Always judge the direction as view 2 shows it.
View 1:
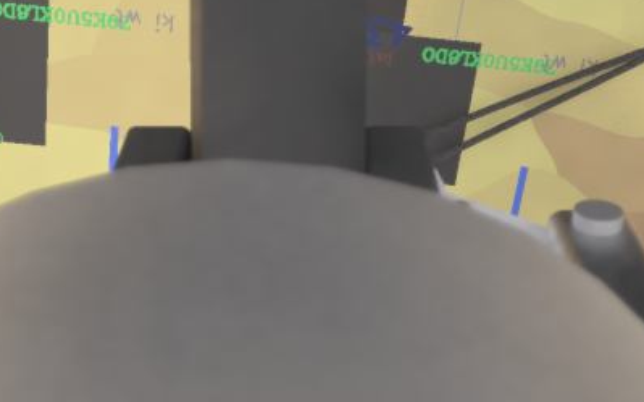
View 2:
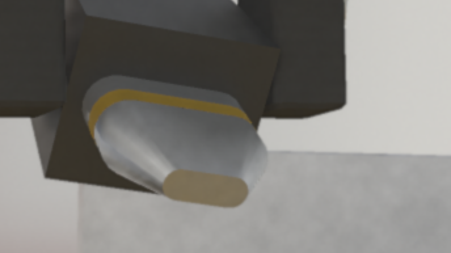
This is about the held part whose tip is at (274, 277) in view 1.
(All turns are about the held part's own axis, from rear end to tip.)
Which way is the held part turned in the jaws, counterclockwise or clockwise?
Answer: Clockwise
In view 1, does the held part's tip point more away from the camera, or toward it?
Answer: Away
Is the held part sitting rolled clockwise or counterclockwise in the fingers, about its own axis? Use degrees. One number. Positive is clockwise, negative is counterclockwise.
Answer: +8.3
